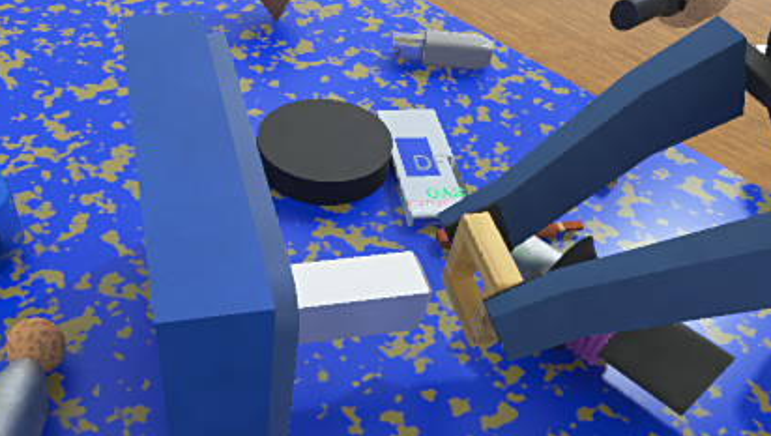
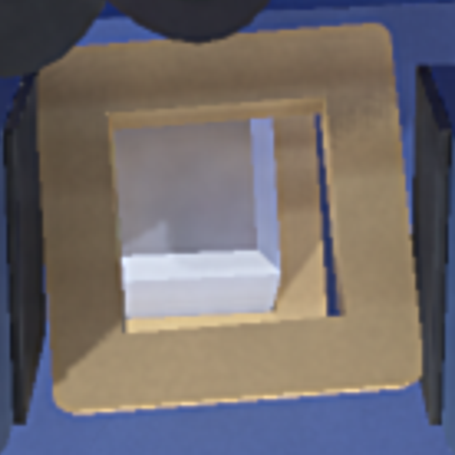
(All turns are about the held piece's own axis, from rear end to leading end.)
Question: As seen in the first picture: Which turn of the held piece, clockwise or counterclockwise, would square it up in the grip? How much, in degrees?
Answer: 4.6° counterclockwise

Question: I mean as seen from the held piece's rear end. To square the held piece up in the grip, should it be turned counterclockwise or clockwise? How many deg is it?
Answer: 4.6° clockwise

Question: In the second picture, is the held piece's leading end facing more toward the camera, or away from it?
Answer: away
